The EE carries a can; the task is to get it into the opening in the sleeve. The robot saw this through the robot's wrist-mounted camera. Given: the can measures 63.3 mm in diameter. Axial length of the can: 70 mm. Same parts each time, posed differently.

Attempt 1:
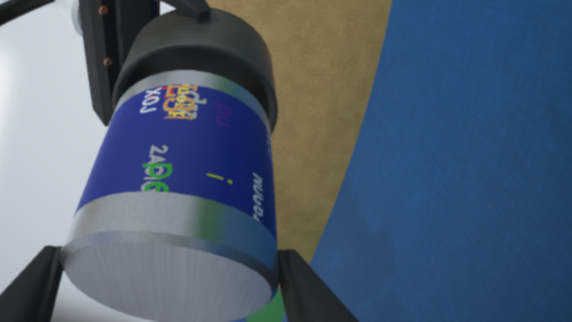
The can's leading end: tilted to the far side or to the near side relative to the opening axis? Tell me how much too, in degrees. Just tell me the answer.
0 degrees
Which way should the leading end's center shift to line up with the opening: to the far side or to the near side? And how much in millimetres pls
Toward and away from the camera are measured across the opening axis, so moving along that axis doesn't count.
Far side, 0.3 mm
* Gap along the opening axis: 10.3 mm

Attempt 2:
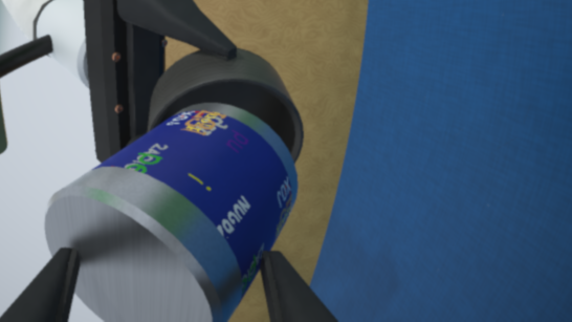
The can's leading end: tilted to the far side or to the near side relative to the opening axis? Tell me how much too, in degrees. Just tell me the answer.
Far side, 14 degrees
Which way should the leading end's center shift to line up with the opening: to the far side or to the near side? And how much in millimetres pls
Far side, 0.6 mm
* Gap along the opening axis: 16.4 mm

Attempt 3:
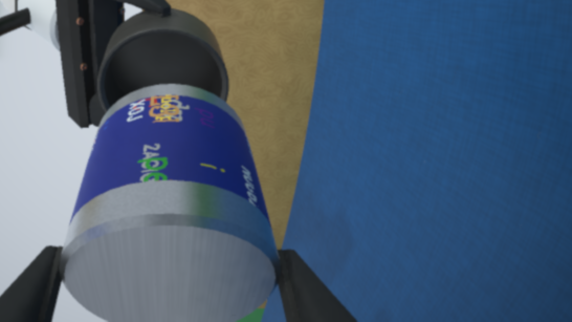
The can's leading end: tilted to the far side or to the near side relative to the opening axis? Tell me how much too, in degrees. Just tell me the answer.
Far side, 2 degrees
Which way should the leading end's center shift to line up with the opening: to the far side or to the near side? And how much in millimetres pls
Far side, 2.7 mm
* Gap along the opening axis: 52.6 mm

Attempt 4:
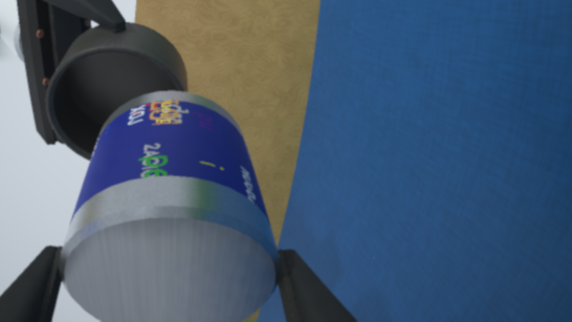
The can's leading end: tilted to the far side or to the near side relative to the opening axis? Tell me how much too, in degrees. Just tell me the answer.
Far side, 5 degrees
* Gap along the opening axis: 29.1 mm

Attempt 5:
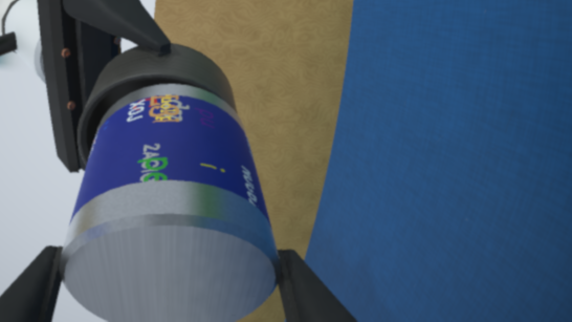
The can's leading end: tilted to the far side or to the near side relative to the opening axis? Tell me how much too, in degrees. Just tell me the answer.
0 degrees
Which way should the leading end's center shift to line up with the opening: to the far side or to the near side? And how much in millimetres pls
Far side, 2.4 mm
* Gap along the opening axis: 2.5 mm

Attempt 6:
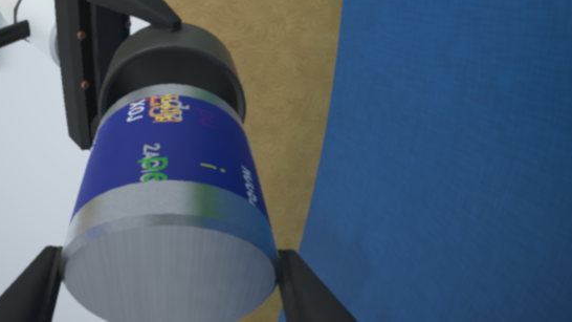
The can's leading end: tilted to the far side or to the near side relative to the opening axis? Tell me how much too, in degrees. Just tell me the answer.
0 degrees
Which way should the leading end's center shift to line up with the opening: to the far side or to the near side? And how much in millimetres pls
0.0 mm
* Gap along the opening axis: 26.8 mm

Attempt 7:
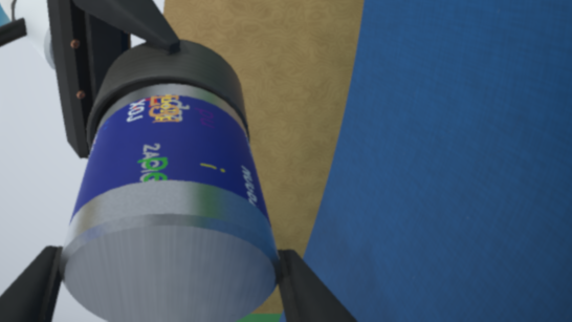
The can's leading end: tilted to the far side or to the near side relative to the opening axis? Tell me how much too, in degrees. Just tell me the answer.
Far side, 5 degrees
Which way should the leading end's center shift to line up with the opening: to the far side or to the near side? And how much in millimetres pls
Far side, 3.0 mm
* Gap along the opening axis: 4.8 mm

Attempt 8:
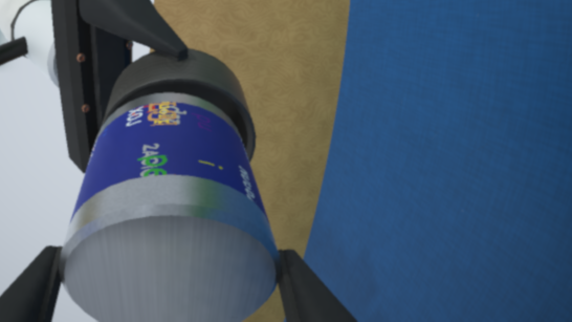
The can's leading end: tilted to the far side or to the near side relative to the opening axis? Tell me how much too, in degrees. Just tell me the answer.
Far side, 5 degrees
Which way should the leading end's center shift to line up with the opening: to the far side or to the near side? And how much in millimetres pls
Far side, 2.9 mm
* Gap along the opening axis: 11.5 mm
